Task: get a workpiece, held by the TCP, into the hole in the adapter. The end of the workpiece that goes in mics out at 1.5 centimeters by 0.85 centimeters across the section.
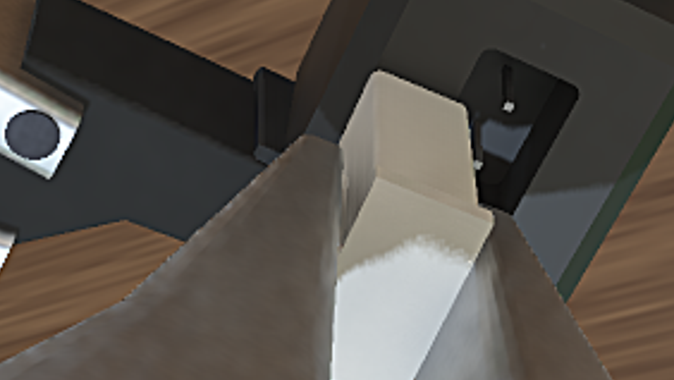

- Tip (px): [385, 164]
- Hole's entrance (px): [493, 144]
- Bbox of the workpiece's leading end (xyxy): [302, 66, 470, 256]
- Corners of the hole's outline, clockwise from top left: [485, 44], [583, 89], [500, 238], [405, 197]
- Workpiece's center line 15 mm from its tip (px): [387, 244]
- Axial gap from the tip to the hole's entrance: 1.2 mm
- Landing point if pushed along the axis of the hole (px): [385, 157]
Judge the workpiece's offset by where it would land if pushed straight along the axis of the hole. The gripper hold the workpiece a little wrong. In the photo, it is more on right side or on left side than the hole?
Left side
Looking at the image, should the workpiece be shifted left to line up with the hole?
No
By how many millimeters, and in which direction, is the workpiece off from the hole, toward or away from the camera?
1.5 mm away from the camera
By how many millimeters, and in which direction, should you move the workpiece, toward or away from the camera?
1.5 mm toward the camera
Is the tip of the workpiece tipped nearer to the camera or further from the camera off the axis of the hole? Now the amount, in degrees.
3° further
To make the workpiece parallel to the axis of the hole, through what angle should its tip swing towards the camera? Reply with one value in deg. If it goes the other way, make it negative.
+3
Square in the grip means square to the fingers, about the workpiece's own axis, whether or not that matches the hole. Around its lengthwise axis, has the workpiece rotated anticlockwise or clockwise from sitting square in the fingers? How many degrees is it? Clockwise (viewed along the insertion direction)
0°
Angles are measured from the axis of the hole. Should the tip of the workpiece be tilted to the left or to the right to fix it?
The tip should be tilted to the right.
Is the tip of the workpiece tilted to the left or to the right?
The tip is tilted to the left.
